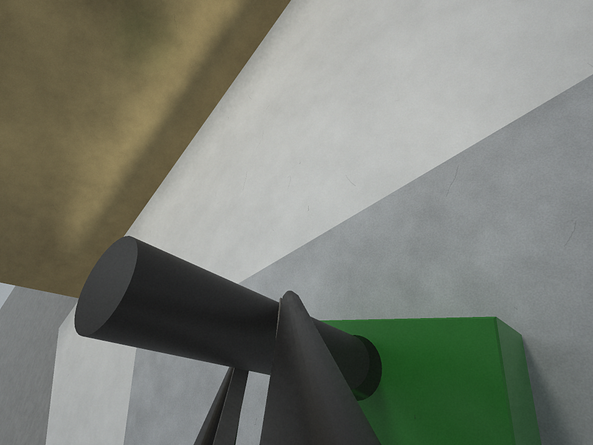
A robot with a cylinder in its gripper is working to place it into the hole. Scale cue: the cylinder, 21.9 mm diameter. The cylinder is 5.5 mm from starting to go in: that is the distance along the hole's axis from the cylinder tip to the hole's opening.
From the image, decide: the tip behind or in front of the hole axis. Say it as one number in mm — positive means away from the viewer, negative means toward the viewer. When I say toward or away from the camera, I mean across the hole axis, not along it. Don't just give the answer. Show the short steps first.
Tip at (345, 361), hole at (354, 366)
Gap along the axis ≈ 5.5 mm
Pushed straight in, it lands at (352, 362)
Its miss has a component of 2.3 px away from the viewer
Scale that way ≈ 2.03 px/mm
Offset = 2.3 / 2.03 = 1.1 mm
Answer: 1.1
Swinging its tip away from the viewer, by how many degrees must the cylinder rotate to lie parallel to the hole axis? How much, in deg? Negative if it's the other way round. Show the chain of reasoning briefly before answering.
Tip at (345, 361)
50 mm back along its center line: (268, 336)
If it were straight, that would be at (259, 347)
The difference has a component of 6.5 px toward the viewer
At about 2.16 px/mm, that's 6.5 / 2.16 = 3.0 mm
Its tail end leans asin(3.0 / 50) = 3° that way, so its tip points away from the viewer
Answer: -3
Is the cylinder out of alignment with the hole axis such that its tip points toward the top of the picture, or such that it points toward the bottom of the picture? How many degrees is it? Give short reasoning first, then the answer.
Tip at (345, 361)
50 mm back along its center line: (268, 336)
If it were straight, that would be at (259, 347)
The difference has a component of 12.0 px toward the top of the picture
At about 3.34 px/mm, that's 12.0 / 3.34 = 3.6 mm
Its tail end leans asin(3.6 / 50) = 4° that way, so its tip points toward the bottom of the picture
Answer: down, 4°
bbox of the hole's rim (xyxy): [329, 335, 381, 400]
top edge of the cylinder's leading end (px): (348, 334)
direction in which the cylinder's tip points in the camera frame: [0.60, 0.45, 0.67]
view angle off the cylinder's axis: 30°
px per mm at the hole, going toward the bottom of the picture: 2.5
